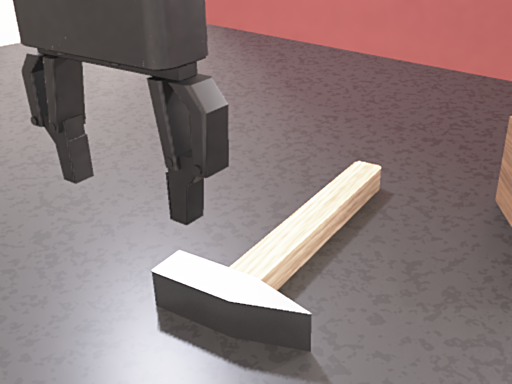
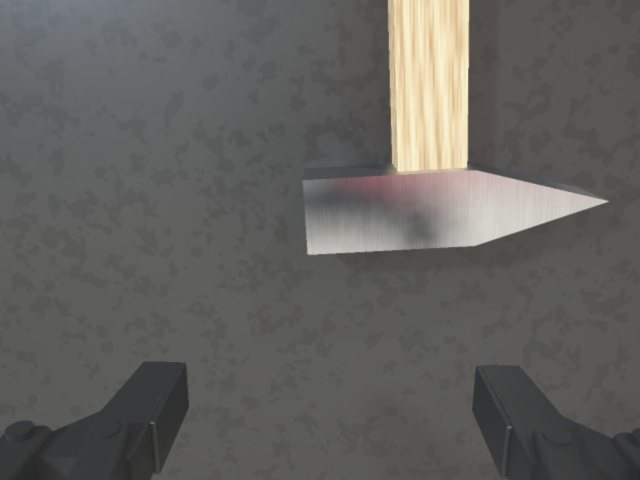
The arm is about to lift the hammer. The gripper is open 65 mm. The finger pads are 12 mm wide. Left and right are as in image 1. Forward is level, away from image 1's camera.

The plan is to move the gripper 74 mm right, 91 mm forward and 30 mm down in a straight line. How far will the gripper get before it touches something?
All the way
